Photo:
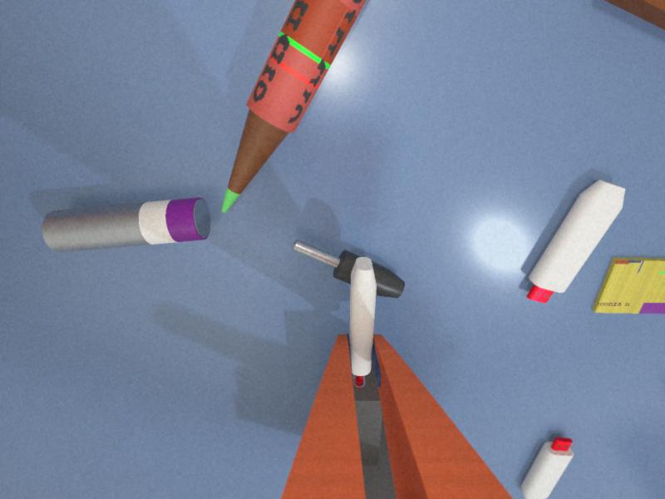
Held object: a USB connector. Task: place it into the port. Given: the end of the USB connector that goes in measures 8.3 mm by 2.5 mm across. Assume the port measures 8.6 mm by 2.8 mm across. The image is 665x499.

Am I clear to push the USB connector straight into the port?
Yes. It's lined up and straight, so guide it straight in.
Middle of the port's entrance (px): (358, 376)
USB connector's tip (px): (358, 376)
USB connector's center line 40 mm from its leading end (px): (363, 285)
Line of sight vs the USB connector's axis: 43.1 degrees
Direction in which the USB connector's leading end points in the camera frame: [0.00, 0.89, 0.45]
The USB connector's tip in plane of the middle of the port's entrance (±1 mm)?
Yes
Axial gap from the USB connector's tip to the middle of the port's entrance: 0.2 mm
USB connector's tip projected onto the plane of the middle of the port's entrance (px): (358, 376)
